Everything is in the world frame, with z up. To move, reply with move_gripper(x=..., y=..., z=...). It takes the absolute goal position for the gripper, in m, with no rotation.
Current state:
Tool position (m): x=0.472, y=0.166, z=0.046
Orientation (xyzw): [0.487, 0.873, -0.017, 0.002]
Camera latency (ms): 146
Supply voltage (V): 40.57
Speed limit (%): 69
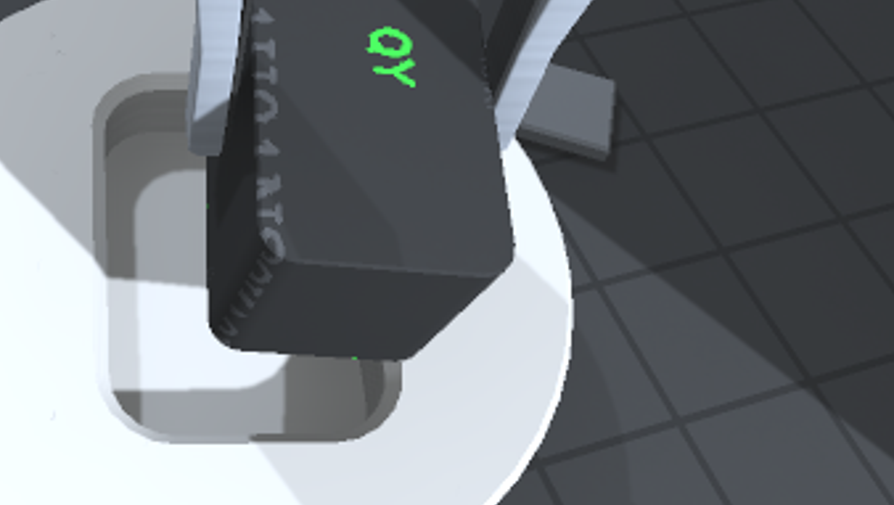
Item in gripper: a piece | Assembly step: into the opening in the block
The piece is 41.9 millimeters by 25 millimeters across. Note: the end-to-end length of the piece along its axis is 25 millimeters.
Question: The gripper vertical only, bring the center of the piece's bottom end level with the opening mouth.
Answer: move_gripper(x=0.472, y=0.166, z=0.035)

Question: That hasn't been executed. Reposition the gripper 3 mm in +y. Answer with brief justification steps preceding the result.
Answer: Now at x=0.472, y=0.166, z=0.046
Move by x=0.000, y=0.003, z=0.000
x: 0.472 + 0.000 = 0.472
y: 0.166 + 0.003 = 0.169
z: 0.046 + 0.000 = 0.046
So: move_gripper(x=0.472, y=0.169, z=0.046)
